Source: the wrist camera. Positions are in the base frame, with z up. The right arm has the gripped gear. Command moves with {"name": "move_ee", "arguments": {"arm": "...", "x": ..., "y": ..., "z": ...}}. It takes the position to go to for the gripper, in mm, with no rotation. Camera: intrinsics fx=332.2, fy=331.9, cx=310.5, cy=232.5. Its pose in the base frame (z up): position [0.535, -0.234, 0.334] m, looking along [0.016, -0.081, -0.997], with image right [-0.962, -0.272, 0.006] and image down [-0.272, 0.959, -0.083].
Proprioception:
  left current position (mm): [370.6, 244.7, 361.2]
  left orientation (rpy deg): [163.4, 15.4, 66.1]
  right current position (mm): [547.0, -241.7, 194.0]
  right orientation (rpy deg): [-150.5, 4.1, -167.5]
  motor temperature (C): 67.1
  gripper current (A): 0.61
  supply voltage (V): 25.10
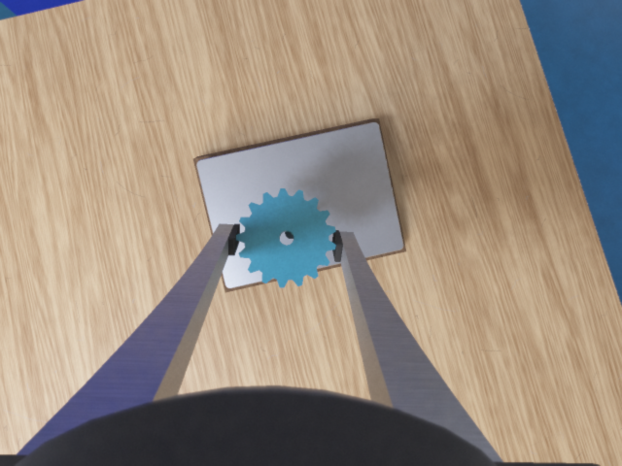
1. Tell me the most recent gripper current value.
0.61 A

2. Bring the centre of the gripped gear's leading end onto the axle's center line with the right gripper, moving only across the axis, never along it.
{"name": "move_ee", "arguments": {"arm": "right", "x": 545.9, "y": -244.2, "z": 194.2}}
